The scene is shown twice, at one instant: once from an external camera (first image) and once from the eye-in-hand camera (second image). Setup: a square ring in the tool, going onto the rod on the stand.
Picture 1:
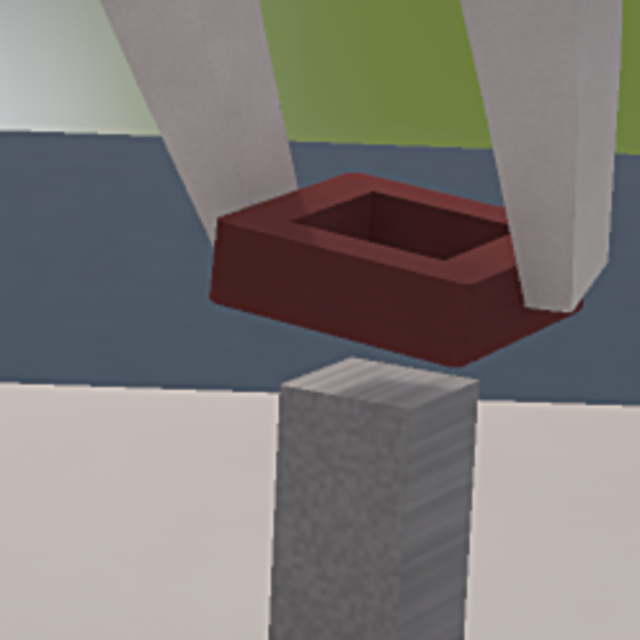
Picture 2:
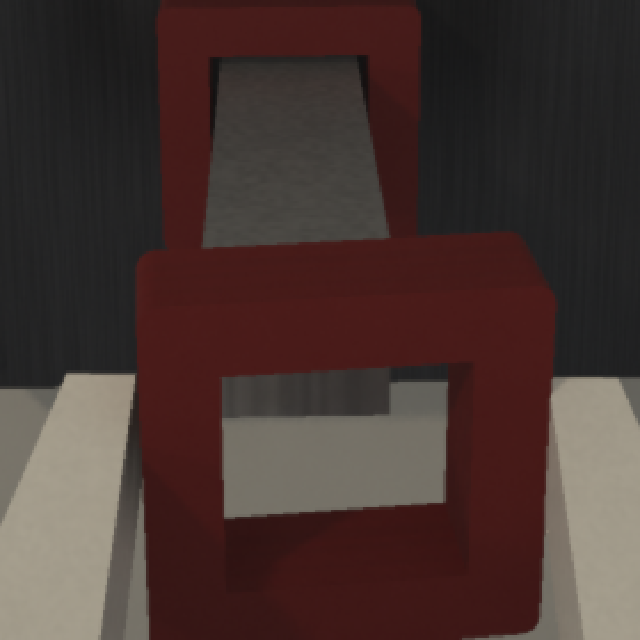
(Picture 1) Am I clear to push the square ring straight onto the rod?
No. Tilt the square ring's tail end 4° left and 4° away from the camera, pivoting on its leading end. Move the square ring 2 mm left and 3 mm away from the camera. Then push it straight on.
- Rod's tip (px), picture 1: [380, 382]
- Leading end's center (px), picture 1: [398, 305]
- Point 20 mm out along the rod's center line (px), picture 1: [388, 216]
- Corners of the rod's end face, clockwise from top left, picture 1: [279, 384], [351, 357], [479, 380], [411, 409]
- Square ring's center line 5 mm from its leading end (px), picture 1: [402, 264]
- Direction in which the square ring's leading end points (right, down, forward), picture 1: [-0.10, 0.95, 0.28]
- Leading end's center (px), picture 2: [332, 411]
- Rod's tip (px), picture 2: [297, 333]
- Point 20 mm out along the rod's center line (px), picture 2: [302, 455]
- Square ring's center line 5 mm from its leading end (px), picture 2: [340, 444]
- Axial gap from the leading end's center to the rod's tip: 10 mm
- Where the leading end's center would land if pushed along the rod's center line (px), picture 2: [328, 353]
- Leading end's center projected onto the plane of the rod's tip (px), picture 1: [393, 389]
